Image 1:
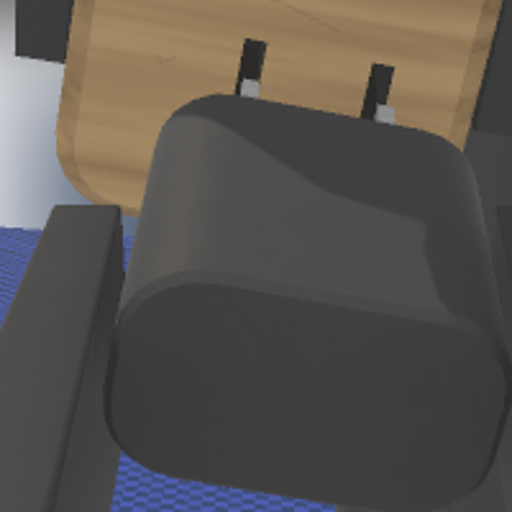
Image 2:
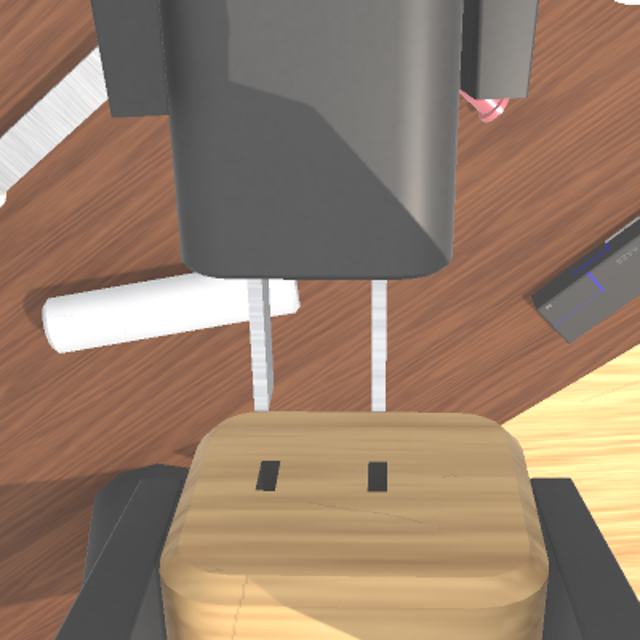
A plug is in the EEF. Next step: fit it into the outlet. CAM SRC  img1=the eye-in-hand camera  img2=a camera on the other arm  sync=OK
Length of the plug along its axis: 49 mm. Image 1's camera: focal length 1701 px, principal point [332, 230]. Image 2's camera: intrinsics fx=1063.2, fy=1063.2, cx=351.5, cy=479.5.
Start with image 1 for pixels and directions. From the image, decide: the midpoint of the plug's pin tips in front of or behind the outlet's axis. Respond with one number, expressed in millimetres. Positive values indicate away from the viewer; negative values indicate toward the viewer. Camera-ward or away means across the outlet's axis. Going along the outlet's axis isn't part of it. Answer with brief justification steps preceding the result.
Image 1: tip at [312, 122], outlet at [313, 85]
Image 2: tip at [321, 401], outlet at [322, 475]
Let g be the gap along the axis, d the offset away from image 1's camera, and s the offset to the right in image 1
s ≈ 0.0 mm
In image 1 it looks 3.4 mm out along the axis: 0.37 g + 0.93 d = 3.4
In image 2 it looks 8.3 mm out along the axis: 0.87 g + 0.49 d - 0.06 s = 8.3
Solving: g = 9.6 mm, d = -0.2 mm
So: -0.2

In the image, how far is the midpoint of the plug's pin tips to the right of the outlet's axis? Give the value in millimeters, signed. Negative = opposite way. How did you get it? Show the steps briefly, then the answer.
Tip at [312, 122], outlet at [313, 85]
Gap along the axis ≈ 9.6 mm
Pushed straight in, it lands at [312, 84]
Its miss has a component of 0.4 px to the left
Scale that way ≈ 10.15 px/mm
Offset = 0.4 / 10.15 = 0.0 mm
So: 0.0

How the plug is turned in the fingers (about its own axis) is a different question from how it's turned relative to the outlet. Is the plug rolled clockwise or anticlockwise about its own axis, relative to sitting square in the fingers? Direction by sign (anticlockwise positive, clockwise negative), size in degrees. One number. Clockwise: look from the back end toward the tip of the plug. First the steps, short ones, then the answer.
Across its tip, its midline runs from [237, 108] to [386, 136]
Square in the fingers, that would run from [236, 121] to [388, 122]
So it's rolled about 11° clockwise
So: -11
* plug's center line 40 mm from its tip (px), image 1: [308, 335]
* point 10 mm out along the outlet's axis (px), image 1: [312, 125]
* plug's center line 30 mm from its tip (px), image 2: [315, 122]
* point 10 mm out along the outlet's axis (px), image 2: [321, 397]
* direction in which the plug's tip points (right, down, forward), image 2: [0.01, 0.86, 0.50]
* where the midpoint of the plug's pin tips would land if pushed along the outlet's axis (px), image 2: [323, 476]
